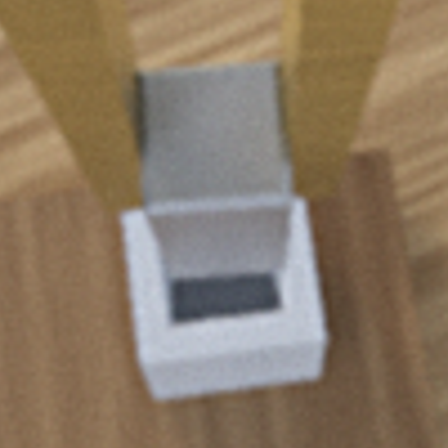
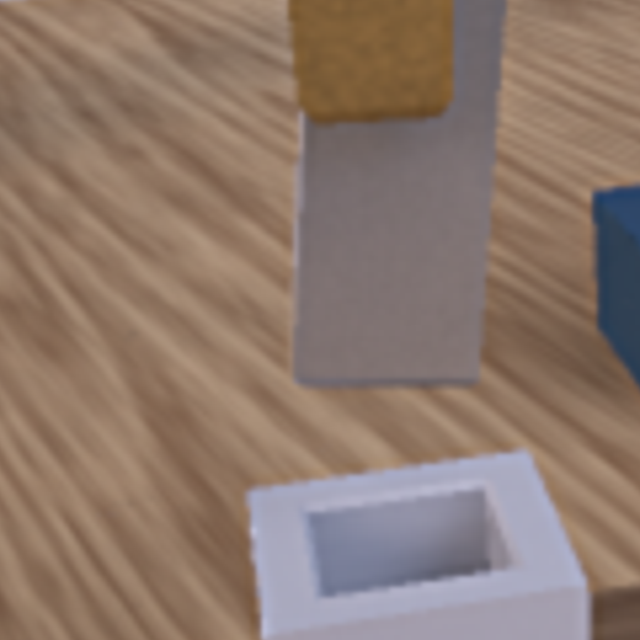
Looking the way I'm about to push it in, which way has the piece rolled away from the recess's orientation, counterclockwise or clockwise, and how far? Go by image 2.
Clockwise, 4°.
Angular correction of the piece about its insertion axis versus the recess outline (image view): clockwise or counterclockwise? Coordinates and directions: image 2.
counterclockwise
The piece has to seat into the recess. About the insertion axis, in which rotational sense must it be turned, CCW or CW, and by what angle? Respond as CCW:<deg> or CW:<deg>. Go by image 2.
CCW:4
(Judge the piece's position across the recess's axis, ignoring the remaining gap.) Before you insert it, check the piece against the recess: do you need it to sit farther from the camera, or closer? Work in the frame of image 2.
Closer
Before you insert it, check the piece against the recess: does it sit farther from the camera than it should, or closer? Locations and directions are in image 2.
Farther
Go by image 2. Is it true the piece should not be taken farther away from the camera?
Yes
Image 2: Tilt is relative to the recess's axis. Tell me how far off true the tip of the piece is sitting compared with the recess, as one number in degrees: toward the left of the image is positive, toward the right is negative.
7°
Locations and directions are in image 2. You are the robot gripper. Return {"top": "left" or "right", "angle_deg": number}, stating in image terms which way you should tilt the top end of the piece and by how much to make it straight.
{"top": "left", "angle_deg": 7}
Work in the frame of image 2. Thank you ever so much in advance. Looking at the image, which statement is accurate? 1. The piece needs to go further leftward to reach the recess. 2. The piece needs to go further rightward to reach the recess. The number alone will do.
2
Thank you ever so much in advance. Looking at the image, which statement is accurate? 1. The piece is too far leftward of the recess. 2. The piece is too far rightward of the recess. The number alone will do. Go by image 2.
1
